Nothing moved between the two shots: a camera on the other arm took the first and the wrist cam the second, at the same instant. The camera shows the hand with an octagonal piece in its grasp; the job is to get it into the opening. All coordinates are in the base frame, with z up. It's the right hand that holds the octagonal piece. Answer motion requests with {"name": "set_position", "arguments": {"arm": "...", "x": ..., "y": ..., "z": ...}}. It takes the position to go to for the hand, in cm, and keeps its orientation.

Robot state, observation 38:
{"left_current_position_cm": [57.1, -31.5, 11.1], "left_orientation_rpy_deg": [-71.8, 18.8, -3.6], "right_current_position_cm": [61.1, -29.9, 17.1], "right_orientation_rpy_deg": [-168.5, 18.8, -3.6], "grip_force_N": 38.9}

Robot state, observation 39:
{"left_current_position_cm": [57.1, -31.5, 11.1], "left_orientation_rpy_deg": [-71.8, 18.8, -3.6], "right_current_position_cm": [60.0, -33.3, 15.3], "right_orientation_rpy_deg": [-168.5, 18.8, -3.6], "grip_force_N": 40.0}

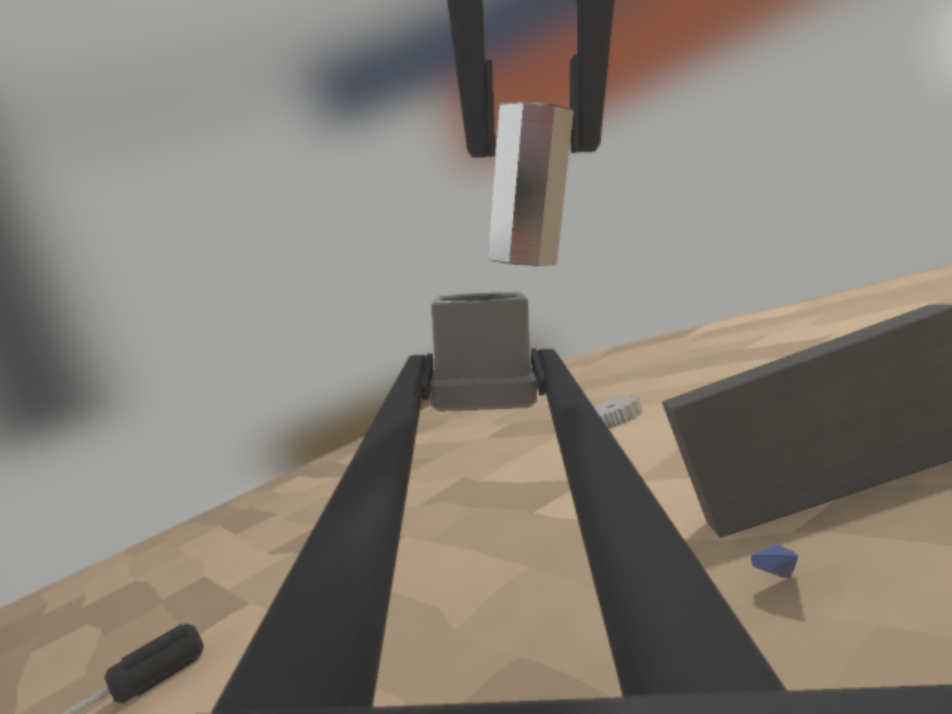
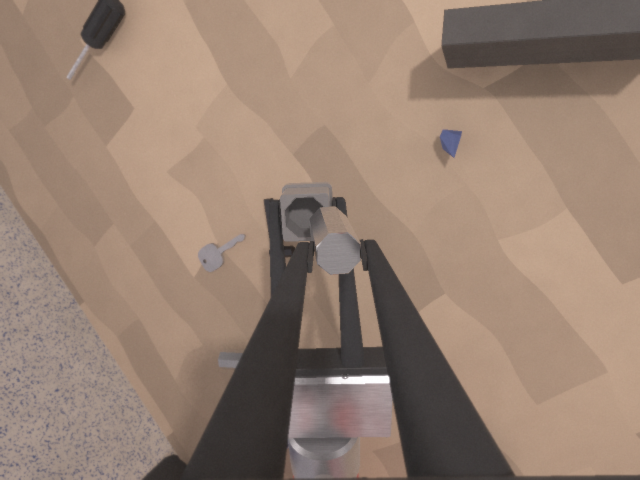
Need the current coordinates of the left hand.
[57.1, -31.5, 11.1]
